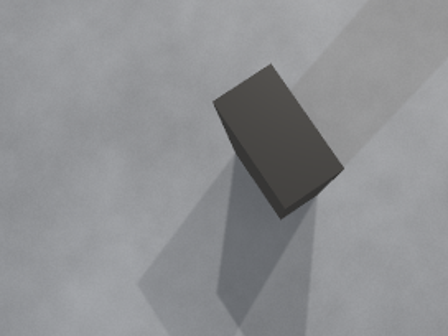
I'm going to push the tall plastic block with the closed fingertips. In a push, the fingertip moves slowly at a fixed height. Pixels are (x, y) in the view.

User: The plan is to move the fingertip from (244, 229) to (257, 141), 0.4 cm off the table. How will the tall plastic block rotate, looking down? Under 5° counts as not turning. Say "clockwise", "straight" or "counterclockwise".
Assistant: clockwise
